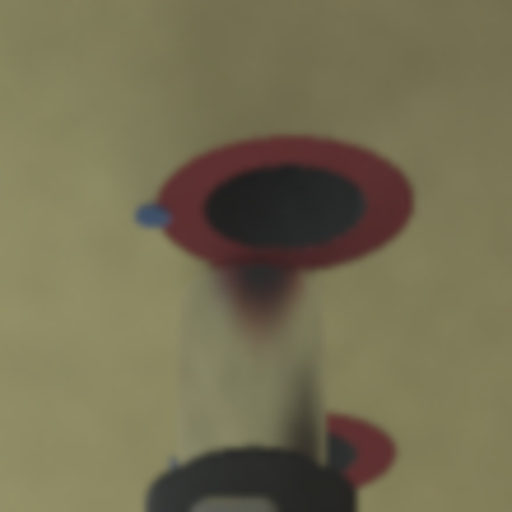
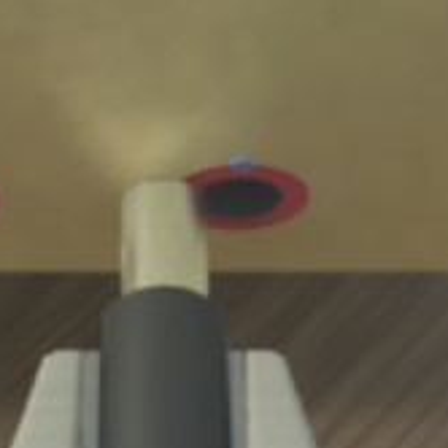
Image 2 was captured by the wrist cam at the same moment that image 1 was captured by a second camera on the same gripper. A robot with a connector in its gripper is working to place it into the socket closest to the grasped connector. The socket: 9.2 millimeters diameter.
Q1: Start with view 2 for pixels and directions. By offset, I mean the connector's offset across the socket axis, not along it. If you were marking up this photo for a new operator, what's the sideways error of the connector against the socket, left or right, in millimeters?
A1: Left, 8 mm
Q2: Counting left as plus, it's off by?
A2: 8 mm
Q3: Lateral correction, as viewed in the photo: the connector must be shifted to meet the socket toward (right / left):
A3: Right
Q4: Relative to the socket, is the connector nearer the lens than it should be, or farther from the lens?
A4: Nearer
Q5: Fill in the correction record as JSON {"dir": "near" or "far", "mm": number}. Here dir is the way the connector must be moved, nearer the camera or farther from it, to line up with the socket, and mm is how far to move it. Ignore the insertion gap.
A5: {"dir": "far", "mm": 2}
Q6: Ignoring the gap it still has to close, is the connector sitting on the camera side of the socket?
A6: Yes
